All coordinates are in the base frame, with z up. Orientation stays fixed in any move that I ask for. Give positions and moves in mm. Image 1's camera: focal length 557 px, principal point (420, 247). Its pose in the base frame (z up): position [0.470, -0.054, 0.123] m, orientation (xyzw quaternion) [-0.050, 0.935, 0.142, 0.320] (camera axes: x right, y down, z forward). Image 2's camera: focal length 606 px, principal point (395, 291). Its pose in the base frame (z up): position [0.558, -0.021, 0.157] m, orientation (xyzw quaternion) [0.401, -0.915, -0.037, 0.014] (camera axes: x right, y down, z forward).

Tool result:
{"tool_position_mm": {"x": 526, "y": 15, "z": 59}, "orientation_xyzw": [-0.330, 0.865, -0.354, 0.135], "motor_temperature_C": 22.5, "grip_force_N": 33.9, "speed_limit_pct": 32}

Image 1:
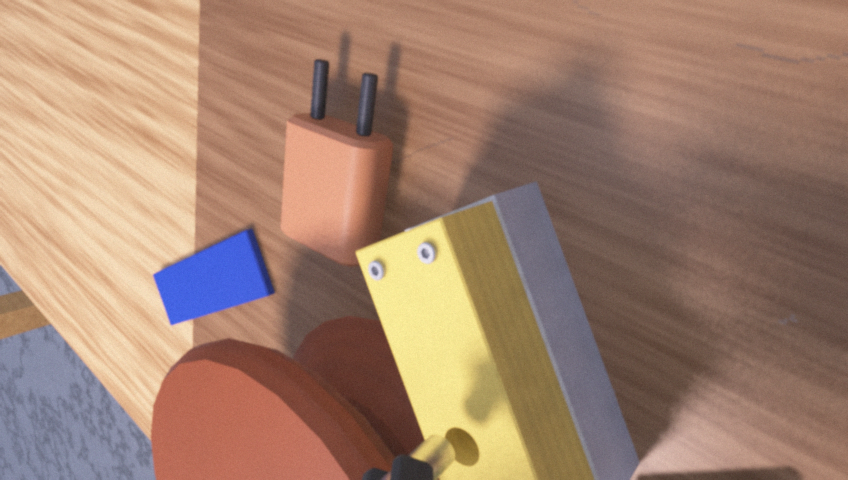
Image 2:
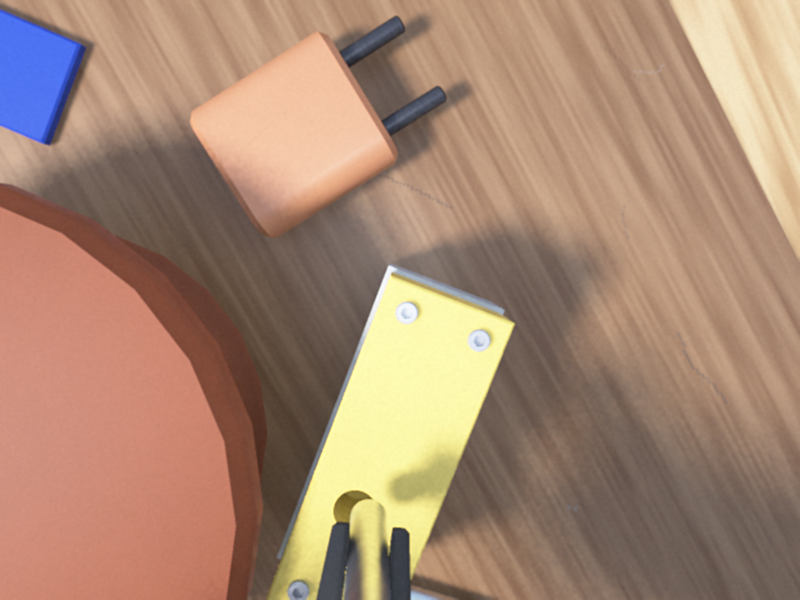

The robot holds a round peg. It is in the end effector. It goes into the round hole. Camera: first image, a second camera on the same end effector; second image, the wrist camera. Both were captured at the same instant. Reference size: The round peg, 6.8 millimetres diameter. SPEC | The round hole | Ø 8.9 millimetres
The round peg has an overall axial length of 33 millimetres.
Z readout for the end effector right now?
59
